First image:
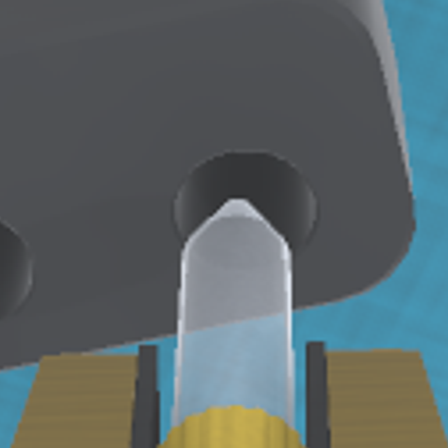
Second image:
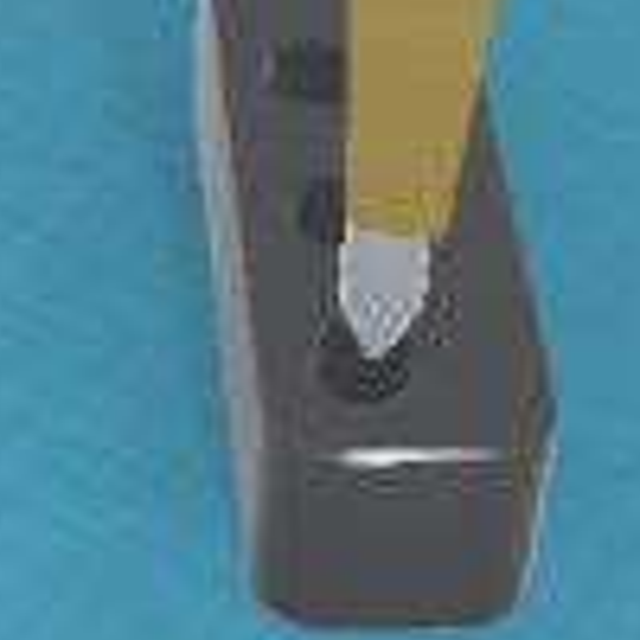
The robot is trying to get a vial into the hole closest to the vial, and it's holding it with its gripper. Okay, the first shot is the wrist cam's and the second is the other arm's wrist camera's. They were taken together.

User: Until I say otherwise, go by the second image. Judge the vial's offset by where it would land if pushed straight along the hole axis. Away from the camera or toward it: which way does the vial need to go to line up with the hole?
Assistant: toward

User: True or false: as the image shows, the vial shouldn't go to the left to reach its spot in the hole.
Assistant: False

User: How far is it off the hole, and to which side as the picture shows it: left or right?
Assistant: 1 mm to the right
